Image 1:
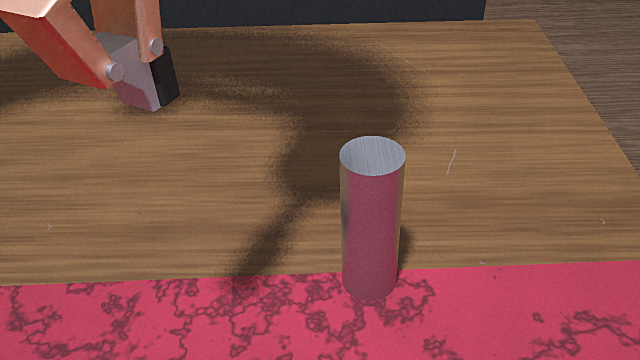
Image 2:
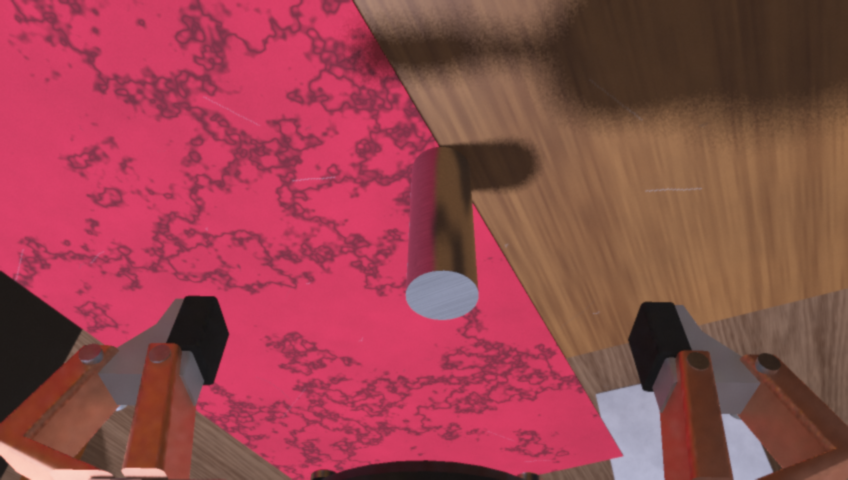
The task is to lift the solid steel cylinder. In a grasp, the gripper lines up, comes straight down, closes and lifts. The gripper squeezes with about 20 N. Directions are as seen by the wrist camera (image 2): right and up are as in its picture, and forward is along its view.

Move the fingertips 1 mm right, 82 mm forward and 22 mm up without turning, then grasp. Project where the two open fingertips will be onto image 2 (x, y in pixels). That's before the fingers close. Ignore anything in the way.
(296, 230) and (560, 233)

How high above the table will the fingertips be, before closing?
49 mm

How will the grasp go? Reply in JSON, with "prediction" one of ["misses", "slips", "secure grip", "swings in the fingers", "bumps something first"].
{"prediction": "secure grip"}
